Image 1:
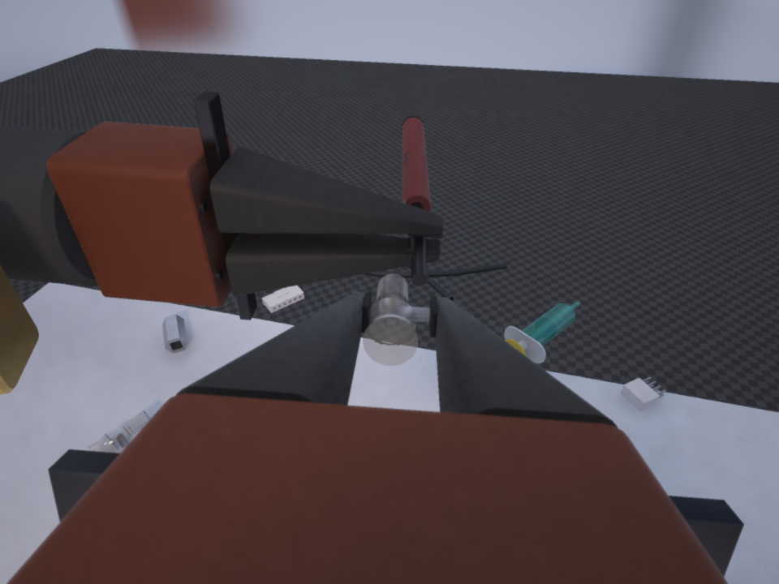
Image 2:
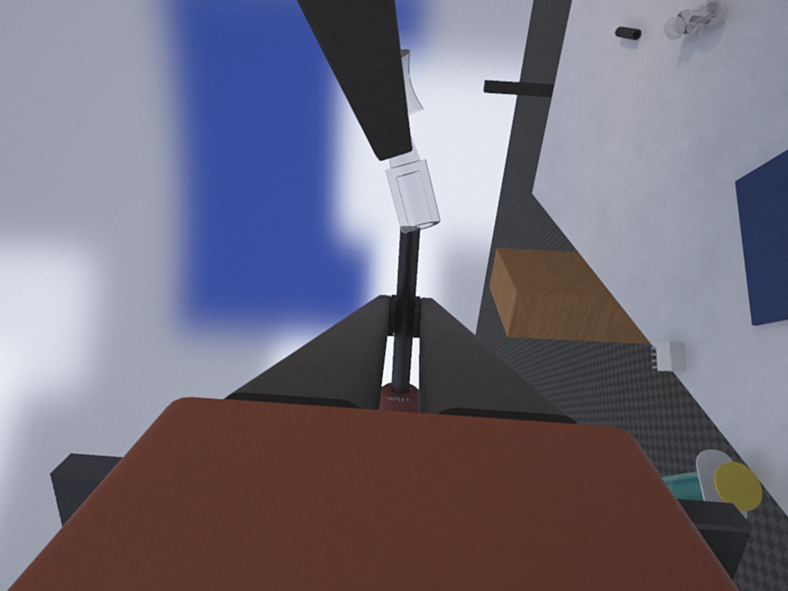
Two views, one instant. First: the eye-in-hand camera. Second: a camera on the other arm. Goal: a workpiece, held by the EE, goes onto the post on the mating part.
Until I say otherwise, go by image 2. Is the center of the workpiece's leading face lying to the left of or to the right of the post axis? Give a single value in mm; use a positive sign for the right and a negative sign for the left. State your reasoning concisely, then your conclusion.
Leading end at (421, 226), post at (410, 227)
Gap along the axis ≈ 1.8 mm
Pushed straight on, it lands at (420, 233)
Its miss has a component of 10.7 px to the right
Scale that way ≈ 3.41 px/mm
Offset = 10.7 / 3.41 = 3.1 mm
Answer: 3.1

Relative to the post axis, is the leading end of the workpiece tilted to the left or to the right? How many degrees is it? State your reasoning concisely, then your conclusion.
Leading end at (421, 226)
10 mm back along its center line: (412, 191)
If it were straight, that would be at (423, 190)
The difference has a component of 11.1 px to the left
At about 3.61 px/mm, that's 11.1 / 3.61 = 3.1 mm
Its rear end leans asin(3.1 / 10) = 18° that way, so its leading end points to the right
Answer: 18° right

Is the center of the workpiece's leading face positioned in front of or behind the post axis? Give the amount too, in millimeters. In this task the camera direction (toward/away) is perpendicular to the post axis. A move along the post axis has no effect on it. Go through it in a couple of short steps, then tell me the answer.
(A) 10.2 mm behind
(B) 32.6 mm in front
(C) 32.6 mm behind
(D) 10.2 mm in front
Image 2: leading end at (421, 226), post at (410, 227)
Image 1: leading end at (392, 287), post at (419, 279)
Let g be the gap along the axis, d the offset away from image 2's camera, and s the offset to the right in image 2
s ≈ 3.1 mm
In image 2 it looks 0.3 mm out along the axis: 0.99 g + 0.14 d = 0.3
In image 1 it looks -10.5 mm across the axis (right is positive): 0.99 d - 0.13 s = -10.5
Solving: g = 1.7 mm, d = -10.2 mm
Answer: D
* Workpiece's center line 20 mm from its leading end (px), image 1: (391, 308)
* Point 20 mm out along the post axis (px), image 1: (421, 314)
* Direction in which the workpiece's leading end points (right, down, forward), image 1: [0.03, -0.37, 0.93]
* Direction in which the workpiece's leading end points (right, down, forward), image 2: [0.26, 0.93, 0.27]
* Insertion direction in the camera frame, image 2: [-0.05, 0.96, 0.27]
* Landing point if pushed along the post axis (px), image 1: (392, 284)

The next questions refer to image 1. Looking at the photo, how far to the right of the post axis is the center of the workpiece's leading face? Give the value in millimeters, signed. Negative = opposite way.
-10.4

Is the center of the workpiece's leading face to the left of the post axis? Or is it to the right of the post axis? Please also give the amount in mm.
10.4 mm left
